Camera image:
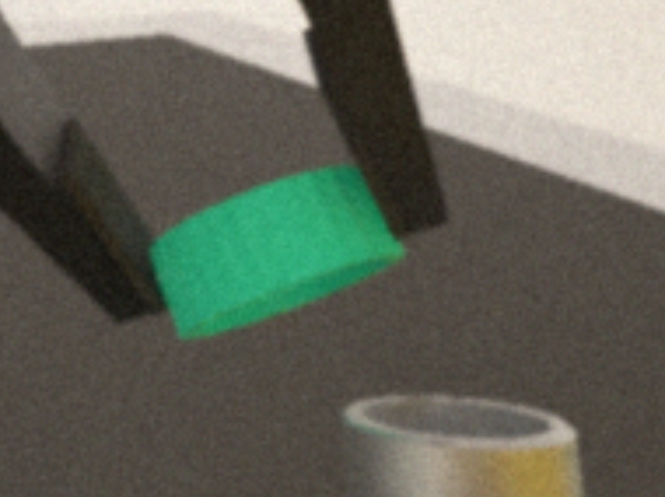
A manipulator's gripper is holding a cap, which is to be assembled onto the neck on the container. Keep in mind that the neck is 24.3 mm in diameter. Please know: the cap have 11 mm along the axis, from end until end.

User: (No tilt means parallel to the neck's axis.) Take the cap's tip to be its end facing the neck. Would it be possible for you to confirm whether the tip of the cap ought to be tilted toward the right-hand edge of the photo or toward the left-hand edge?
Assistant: It ought to be tilted toward the left-hand edge.
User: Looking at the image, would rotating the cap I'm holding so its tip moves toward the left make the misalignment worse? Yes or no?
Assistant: No
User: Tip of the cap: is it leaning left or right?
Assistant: Right.
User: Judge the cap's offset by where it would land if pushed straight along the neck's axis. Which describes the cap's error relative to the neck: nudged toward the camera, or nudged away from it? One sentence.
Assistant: It's nudged away from the camera.
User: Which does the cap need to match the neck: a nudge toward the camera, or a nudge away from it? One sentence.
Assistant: It needs a nudge toward the camera.
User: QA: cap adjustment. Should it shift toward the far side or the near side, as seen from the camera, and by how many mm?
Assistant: Near side, 3.5 mm
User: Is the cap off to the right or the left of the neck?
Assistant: It's off to the left.
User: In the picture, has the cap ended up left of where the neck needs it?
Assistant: Yes
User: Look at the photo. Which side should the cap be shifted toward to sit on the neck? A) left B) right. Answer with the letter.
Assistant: B
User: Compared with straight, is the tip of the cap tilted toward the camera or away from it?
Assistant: The tip is tilted 9° toward the camera.
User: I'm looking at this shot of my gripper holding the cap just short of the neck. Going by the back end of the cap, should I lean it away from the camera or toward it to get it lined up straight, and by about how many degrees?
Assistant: Toward the camera, 9°
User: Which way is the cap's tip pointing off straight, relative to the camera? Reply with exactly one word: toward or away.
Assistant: toward
